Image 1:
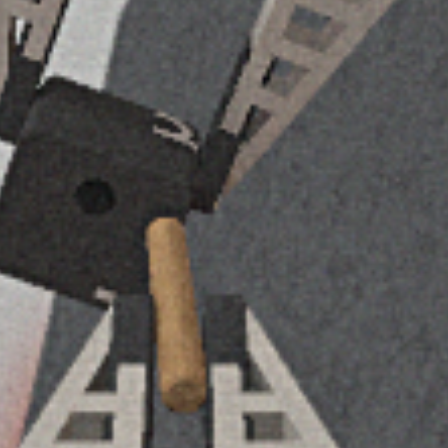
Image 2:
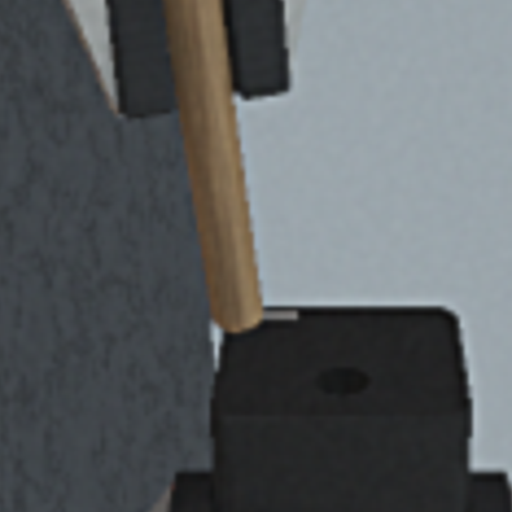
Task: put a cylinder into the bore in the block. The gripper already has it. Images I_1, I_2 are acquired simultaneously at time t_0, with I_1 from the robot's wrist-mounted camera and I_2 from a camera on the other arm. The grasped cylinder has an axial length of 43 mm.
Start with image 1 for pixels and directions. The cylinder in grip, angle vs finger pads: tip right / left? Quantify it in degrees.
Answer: left, 3°
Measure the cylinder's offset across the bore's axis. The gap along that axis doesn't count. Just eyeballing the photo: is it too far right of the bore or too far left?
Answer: It's too far right.
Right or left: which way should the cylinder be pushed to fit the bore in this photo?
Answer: It should be pushed to the left.
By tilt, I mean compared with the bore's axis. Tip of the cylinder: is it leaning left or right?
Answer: Left.
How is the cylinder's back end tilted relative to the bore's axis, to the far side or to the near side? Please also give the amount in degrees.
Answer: near side, 3°
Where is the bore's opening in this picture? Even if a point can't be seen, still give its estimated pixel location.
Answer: [95, 197]
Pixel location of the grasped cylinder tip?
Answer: [165, 232]
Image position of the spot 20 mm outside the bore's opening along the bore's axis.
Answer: [78, 261]
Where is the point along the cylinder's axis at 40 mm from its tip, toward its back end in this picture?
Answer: [183, 382]
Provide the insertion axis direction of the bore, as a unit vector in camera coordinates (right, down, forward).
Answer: [0.02, -0.39, 0.92]
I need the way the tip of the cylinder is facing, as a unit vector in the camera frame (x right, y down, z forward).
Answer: [-0.08, -0.36, 0.93]
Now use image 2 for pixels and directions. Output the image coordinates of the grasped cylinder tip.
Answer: [238, 321]
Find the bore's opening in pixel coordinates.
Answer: [342, 380]
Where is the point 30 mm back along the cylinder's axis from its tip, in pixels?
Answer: [196, 36]
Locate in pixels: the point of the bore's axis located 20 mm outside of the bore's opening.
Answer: [342, 205]
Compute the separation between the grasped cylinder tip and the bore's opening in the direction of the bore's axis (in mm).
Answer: 8.5 mm
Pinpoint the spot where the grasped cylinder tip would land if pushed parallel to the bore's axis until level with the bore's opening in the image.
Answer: [241, 393]
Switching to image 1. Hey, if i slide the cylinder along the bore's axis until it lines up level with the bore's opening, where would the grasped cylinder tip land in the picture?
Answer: [169, 206]
